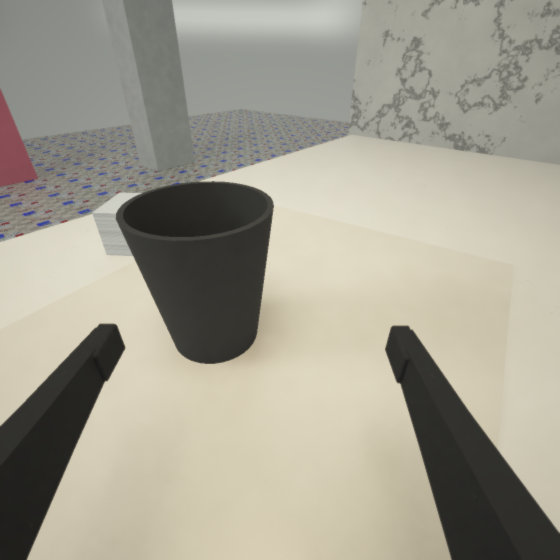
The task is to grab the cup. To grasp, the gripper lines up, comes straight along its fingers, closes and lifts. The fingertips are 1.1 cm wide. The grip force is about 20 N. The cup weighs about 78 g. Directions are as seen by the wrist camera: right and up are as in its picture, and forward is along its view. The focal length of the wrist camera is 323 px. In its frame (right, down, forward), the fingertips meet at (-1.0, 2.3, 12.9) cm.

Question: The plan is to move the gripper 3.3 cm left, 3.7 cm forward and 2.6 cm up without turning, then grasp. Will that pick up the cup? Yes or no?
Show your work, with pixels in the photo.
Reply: Open fingertips: (92, 272) and (299, 274)
Their height above the table: 7.5 cm
Way in: clear.
The fingers overlap it by 0.5 cm from their tips.
They meet a corner or a slope.
That's too steep for friction to hold.
Answer: No
